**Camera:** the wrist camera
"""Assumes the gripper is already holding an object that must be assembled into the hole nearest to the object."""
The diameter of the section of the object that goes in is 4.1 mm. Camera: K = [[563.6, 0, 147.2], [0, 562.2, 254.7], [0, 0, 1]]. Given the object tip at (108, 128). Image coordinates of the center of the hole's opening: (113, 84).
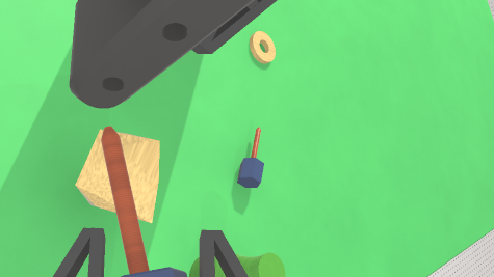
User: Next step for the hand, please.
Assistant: Swing the object's tail end 14° left and 7° closer to the camera, pivoting on its tip. Shift the object 0.6 mm right and 5.7 mm farther from the camera. Then push it straight in.
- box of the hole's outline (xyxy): [101, 77, 124, 91]
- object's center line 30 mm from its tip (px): (138, 265)
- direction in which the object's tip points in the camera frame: [-0.21, -0.96, 0.20]
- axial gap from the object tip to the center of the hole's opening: 15.2 mm
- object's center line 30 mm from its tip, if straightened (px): (101, 263)
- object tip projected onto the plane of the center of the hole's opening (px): (111, 68)
